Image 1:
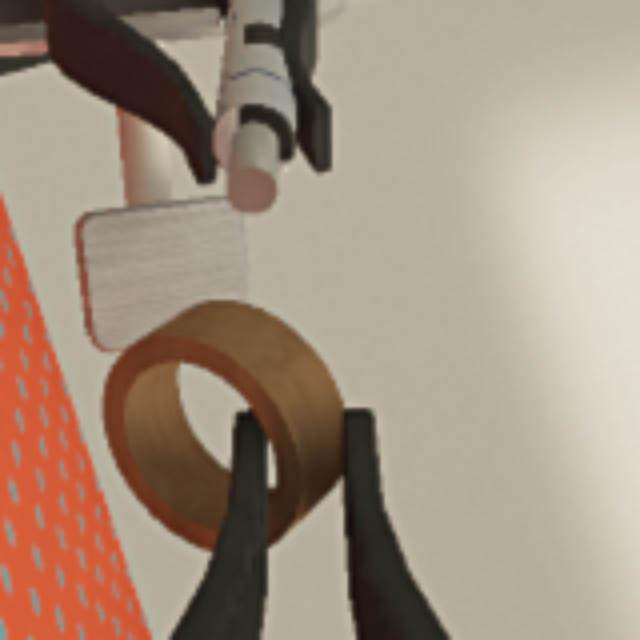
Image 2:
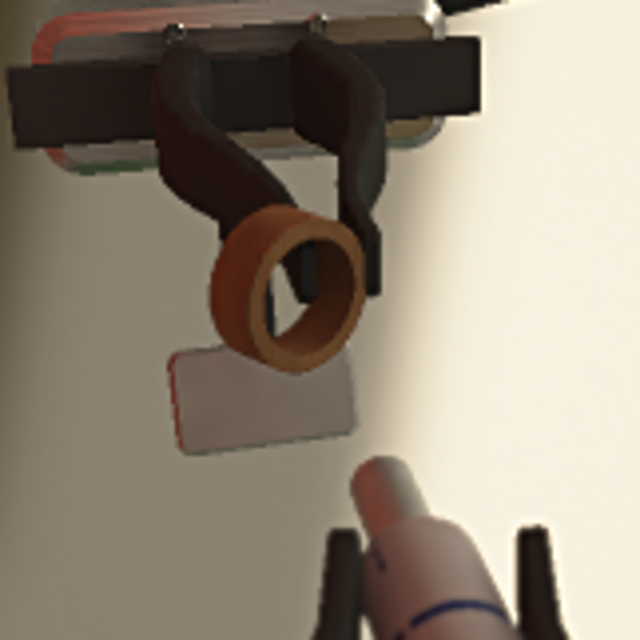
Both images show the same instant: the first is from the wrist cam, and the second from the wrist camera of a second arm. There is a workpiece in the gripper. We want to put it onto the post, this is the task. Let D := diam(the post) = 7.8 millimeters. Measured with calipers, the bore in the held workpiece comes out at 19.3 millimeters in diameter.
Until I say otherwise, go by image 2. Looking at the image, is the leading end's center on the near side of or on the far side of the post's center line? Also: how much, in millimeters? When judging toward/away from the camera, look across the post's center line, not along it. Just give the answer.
far side, 1.3 mm
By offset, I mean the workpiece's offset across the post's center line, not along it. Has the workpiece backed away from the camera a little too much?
Yes
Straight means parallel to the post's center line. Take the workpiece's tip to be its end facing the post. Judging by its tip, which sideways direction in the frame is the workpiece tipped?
Right
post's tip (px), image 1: (251, 190)
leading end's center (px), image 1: (250, 406)
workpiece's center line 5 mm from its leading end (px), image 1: (224, 426)
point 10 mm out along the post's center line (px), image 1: (249, 217)
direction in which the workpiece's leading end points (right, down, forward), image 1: [0.55, -0.33, 0.77]
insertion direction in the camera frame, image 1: [0.02, -0.39, 0.92]
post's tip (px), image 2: (381, 484)
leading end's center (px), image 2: (310, 296)
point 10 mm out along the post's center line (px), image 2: (366, 446)
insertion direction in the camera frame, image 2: [0.22, 0.37, -0.90]
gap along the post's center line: 63.5 mm
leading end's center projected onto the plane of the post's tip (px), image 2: (392, 490)
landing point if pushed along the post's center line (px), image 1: (259, 185)
